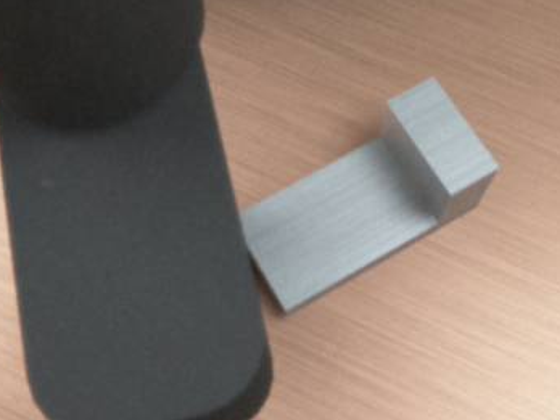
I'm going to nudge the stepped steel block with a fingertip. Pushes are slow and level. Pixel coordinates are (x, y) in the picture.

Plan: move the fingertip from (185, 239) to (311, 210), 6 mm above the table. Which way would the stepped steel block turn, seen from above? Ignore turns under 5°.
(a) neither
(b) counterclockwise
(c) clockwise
a

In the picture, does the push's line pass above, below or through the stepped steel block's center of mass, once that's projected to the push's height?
Through it
